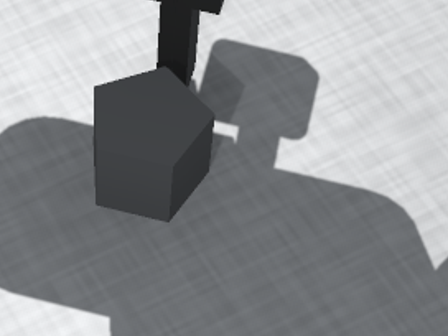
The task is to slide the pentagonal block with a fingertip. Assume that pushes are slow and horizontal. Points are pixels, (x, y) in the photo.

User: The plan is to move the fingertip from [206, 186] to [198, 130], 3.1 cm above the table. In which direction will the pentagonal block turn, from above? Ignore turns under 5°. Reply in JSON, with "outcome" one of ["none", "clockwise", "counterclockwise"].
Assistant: {"outcome": "counterclockwise"}

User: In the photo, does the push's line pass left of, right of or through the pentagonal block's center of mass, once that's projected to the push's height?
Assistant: Right of it

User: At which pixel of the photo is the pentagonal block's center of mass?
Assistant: [147, 145]

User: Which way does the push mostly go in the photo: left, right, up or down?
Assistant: up
